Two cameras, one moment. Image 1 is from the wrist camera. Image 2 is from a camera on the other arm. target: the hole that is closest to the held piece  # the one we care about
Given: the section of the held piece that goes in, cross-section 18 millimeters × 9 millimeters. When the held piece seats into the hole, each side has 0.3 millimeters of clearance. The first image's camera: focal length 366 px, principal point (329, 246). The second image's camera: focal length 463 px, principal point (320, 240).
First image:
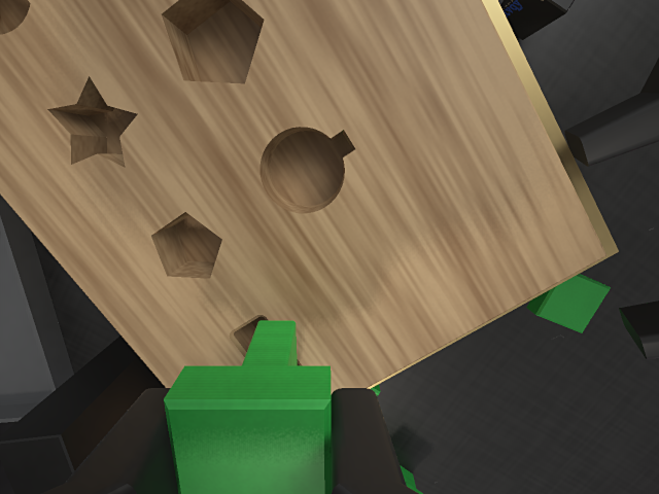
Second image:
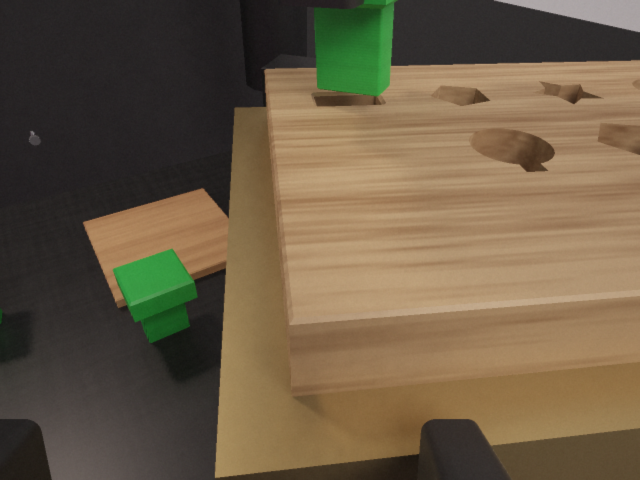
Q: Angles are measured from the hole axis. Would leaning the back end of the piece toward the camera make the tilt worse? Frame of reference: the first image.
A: No

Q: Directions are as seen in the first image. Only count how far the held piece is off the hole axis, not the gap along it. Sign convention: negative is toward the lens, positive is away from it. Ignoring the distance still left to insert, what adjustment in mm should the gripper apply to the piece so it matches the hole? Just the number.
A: 3.9

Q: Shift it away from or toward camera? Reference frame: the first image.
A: Away

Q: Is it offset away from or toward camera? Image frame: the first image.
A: Toward

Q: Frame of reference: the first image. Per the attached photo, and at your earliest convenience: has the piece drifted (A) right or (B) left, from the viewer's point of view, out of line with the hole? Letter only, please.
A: A

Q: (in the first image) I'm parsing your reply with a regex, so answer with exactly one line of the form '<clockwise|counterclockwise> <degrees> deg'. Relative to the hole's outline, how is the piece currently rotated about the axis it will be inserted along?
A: clockwise 33 deg

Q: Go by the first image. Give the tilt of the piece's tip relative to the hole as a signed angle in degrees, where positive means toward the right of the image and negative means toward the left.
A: -2°

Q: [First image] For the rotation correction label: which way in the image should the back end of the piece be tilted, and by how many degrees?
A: Left, 2°

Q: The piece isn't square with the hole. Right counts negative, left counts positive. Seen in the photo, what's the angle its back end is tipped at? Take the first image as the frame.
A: -2°
